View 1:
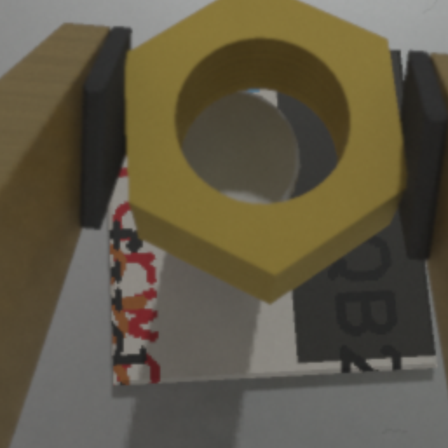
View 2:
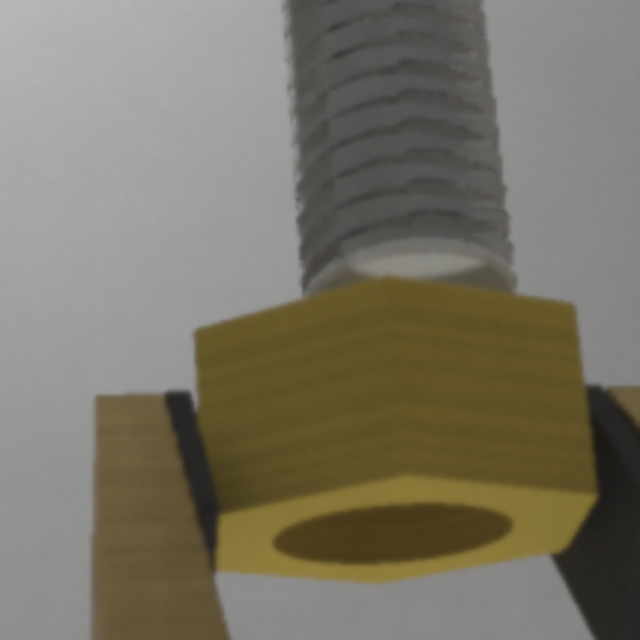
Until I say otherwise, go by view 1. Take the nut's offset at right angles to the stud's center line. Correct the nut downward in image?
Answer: No

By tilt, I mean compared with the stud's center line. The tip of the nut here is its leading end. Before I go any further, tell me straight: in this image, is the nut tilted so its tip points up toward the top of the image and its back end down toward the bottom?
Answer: No

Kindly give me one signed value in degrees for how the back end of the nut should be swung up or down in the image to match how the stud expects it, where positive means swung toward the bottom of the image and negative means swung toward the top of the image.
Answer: +8°

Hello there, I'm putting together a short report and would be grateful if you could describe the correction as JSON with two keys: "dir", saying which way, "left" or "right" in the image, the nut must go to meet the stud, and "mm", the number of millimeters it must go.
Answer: {"dir": "left", "mm": 2.9}

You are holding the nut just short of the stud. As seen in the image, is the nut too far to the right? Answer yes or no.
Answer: Yes

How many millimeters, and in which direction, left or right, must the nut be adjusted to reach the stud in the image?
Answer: 2.9 mm, left
